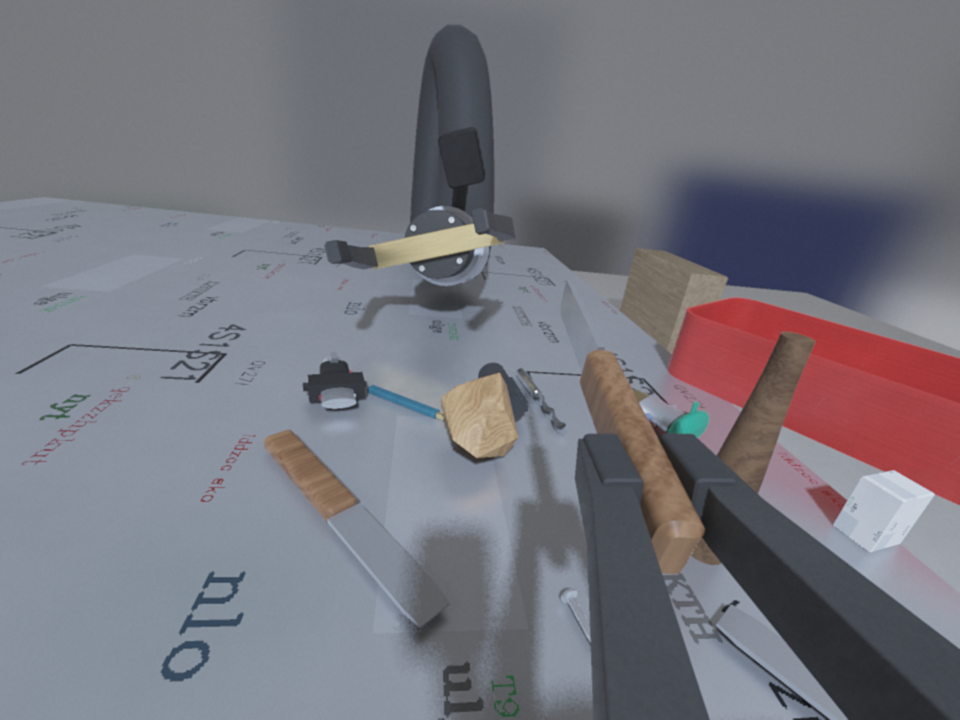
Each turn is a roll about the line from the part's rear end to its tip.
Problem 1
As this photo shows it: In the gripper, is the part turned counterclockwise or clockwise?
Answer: Clockwise
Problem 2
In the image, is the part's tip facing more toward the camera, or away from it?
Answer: Away
